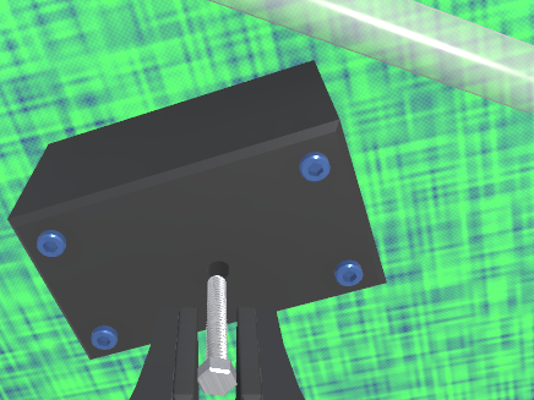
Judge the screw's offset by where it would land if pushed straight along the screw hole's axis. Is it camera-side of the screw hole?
No.

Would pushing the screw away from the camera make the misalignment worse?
Yes

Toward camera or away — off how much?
1.0 mm away from the camera.
